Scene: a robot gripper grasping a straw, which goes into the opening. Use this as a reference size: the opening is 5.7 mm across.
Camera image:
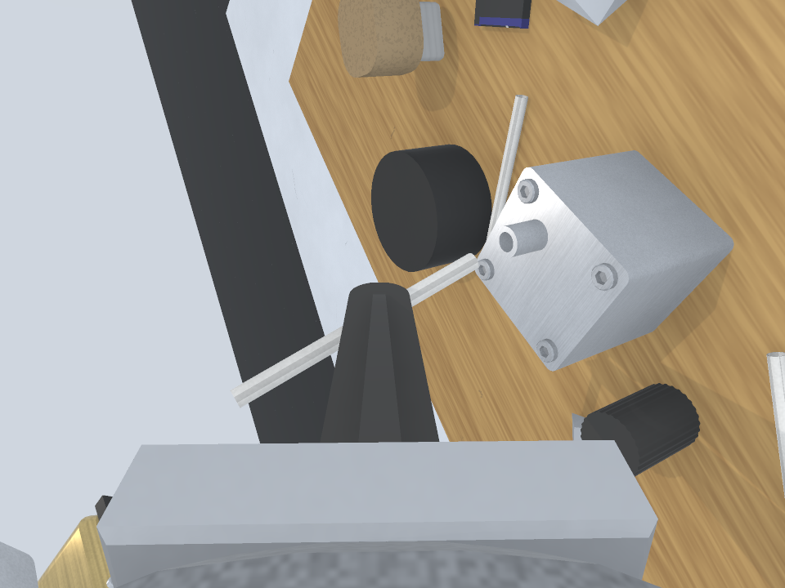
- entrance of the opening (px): [506, 242]
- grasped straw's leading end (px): [473, 260]
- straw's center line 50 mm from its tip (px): [312, 354]
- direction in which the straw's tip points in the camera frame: [0.83, -0.47, 0.31]
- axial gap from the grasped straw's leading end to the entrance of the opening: 11.2 mm
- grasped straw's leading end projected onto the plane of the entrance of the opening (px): [504, 253]
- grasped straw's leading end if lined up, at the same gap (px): [474, 249]

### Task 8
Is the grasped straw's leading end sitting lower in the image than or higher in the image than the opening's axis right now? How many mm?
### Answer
lower, 2.8 mm

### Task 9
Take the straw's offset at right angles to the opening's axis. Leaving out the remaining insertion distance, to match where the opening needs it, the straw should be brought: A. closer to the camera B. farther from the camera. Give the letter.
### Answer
A

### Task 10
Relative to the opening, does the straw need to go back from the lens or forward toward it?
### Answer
Forward toward the lens, 1.6 mm.

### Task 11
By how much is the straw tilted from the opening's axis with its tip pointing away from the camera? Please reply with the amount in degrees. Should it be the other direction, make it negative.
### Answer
-10

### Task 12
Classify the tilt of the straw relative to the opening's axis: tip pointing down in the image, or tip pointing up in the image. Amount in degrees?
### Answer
up, 15 deg

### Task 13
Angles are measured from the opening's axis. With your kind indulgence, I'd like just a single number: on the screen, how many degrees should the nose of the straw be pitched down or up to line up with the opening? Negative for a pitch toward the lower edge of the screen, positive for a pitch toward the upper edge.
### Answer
-15°
